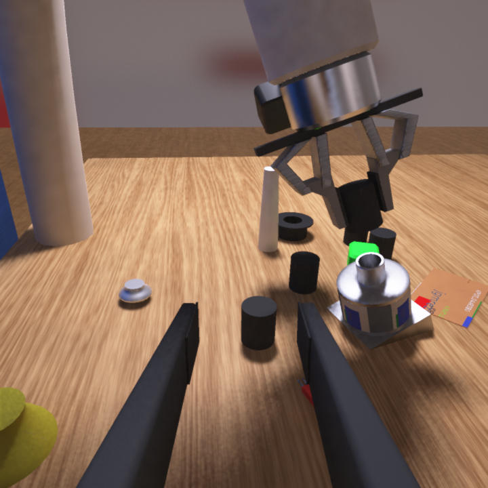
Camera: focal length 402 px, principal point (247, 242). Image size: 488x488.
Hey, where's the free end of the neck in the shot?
(369, 260)
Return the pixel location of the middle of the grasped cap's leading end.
(364, 226)
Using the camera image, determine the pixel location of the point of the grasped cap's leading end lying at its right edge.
(383, 221)
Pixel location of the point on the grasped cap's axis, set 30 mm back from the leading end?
(354, 188)
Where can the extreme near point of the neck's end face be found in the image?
(370, 269)
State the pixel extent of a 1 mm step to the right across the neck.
1.3
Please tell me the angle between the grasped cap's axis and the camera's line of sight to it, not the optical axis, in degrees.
70°
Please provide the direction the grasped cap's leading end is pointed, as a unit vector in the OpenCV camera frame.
[0.33, 0.90, 0.30]
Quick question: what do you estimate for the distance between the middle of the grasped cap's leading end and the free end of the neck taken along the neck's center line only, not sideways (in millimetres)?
31.1 mm
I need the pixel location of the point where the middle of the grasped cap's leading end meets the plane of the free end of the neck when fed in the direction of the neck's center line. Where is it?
(368, 259)
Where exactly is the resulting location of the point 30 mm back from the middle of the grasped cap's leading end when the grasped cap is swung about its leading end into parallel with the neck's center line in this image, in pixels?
(360, 190)
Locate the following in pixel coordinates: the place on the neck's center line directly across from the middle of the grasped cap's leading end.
(365, 227)
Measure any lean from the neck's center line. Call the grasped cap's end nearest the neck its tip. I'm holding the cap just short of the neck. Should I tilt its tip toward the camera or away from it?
Away from the camera.
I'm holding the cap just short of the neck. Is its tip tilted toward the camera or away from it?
Toward the camera.
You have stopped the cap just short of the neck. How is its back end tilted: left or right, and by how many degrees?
Left, 7°
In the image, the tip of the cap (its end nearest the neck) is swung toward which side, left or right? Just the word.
right
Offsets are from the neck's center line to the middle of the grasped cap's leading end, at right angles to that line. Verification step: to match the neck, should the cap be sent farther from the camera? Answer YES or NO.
NO
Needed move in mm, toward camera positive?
2.1 mm
